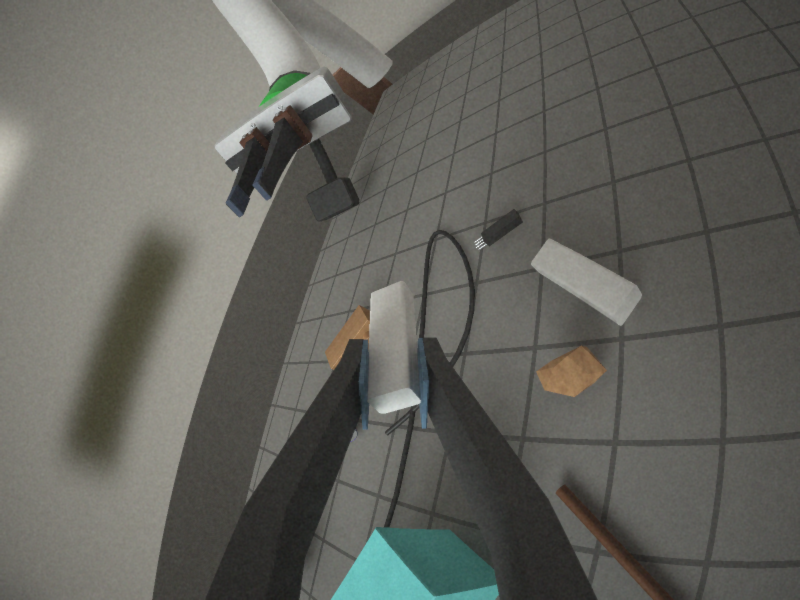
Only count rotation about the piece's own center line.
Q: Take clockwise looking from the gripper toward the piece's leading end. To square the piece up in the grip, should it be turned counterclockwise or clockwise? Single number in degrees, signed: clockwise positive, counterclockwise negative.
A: 27

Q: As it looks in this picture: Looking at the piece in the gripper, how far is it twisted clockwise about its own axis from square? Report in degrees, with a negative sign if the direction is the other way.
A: -27

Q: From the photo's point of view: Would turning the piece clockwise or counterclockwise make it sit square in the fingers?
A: clockwise
